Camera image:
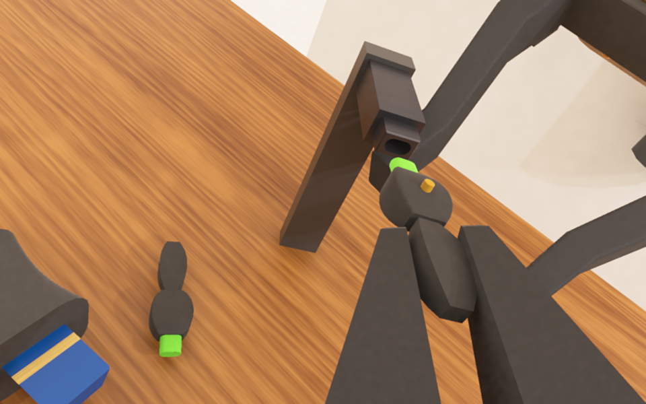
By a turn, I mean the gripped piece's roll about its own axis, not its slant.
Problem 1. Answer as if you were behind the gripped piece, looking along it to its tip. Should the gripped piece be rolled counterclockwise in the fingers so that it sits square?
Yes

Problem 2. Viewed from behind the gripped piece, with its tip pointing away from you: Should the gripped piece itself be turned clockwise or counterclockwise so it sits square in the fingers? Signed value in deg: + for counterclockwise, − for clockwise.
+26
